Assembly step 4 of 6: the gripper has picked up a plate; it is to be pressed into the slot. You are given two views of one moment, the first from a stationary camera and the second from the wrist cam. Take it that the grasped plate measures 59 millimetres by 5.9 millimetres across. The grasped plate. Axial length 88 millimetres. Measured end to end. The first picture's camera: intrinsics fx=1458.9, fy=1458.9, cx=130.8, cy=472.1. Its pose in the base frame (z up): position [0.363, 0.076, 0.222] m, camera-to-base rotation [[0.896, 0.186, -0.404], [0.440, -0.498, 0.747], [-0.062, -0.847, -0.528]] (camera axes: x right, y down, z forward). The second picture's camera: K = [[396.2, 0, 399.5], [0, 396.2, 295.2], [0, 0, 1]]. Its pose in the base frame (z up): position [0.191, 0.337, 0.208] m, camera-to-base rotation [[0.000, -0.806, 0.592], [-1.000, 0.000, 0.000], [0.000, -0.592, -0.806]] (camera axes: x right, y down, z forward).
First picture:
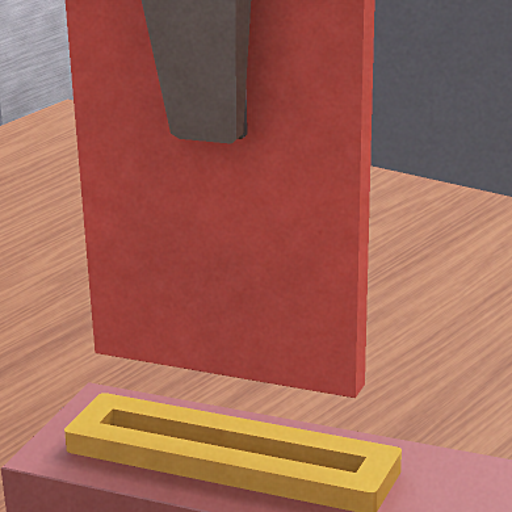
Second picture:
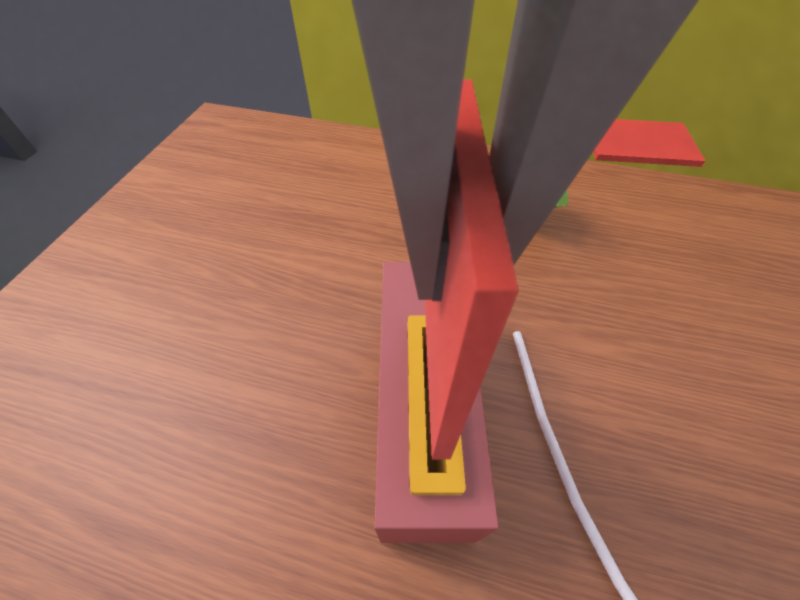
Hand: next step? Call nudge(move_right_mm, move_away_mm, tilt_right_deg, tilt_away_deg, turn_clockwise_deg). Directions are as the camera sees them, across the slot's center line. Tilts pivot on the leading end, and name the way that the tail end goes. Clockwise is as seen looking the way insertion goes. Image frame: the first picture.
nudge(0.2, -0.1, 0, 0, 0)
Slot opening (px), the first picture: (228, 439)
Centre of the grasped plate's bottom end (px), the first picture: (225, 369)
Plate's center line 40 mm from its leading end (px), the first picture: (219, 188)
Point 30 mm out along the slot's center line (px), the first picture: (224, 314)
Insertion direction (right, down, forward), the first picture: [0.06, 0.85, 0.53]
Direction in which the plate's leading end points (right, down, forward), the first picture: [0.06, 0.85, 0.53]
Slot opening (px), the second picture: (432, 391)
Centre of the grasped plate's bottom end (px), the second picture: (436, 373)
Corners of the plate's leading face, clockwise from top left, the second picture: (424, 305), (439, 305), (450, 459), (431, 459)
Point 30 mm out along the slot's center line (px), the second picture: (438, 356)
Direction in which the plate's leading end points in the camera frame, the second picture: [0.00, 0.59, 0.81]
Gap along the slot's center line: 17 mm
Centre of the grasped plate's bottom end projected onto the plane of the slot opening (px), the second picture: (432, 392)
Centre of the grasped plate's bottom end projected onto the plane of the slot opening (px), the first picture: (227, 439)
